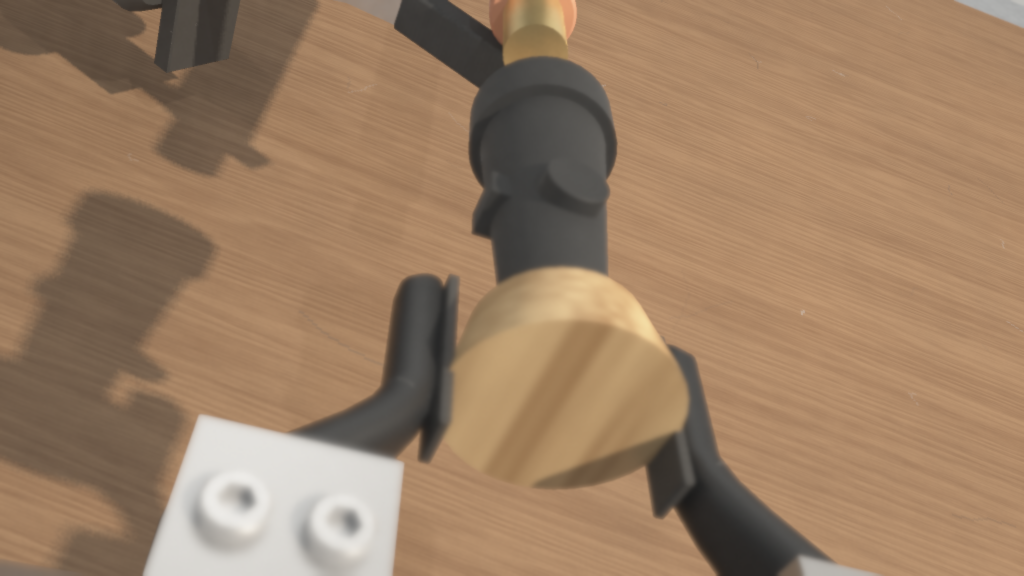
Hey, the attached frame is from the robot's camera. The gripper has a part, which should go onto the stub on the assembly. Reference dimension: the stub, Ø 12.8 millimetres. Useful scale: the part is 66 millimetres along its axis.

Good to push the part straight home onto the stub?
Yes. It's lined up and straight, so slide it straight on.
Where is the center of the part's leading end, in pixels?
[540, 121]
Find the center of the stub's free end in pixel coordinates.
[535, 55]
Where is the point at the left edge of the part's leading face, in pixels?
[470, 126]
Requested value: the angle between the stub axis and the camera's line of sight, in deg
25°
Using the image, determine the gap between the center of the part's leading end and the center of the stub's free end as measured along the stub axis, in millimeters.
25.8 mm
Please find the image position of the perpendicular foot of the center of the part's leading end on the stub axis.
[540, 121]
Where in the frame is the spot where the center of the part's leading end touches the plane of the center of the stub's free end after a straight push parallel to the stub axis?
[535, 55]
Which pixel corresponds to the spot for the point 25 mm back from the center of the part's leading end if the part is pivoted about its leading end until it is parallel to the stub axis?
[546, 204]
